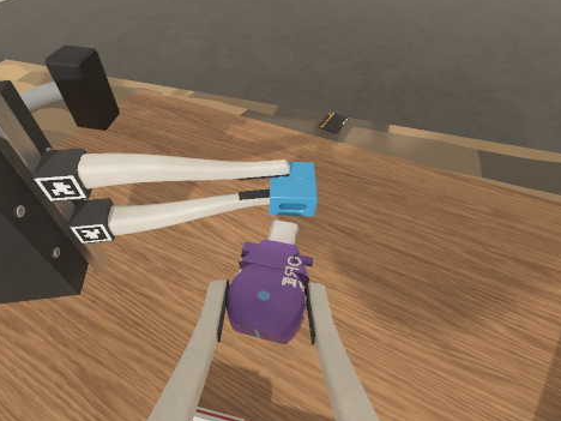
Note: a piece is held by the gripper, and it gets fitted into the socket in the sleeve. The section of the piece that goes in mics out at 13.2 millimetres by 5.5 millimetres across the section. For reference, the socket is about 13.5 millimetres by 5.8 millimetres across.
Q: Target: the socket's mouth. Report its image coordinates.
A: (292, 207)
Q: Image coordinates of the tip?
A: (285, 224)
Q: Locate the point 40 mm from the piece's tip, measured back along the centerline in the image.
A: (263, 313)
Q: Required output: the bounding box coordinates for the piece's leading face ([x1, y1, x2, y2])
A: [272, 220, 298, 228]
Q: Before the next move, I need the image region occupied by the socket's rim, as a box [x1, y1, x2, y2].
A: [279, 203, 306, 211]
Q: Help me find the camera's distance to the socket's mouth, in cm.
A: 16.1 cm
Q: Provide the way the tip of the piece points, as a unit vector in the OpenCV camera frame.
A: [0.24, -0.72, 0.65]
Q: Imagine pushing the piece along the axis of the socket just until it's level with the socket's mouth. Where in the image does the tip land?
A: (285, 209)
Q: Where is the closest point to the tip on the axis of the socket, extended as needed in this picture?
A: (293, 222)
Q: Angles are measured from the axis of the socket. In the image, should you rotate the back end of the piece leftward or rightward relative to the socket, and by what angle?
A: Rightward, 13°
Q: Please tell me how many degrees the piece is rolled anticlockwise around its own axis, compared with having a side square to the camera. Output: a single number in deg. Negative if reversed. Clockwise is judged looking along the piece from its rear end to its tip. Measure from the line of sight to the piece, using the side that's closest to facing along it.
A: +10
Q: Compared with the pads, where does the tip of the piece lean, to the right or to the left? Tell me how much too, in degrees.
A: right, 13°
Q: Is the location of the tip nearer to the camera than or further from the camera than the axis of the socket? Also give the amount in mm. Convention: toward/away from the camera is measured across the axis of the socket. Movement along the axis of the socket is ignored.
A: further, 1.3 mm
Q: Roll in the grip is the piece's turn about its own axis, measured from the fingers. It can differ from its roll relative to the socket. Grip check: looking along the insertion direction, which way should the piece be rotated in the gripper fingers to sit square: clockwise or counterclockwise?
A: Clockwise
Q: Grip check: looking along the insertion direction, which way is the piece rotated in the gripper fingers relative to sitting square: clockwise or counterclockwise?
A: Counterclockwise
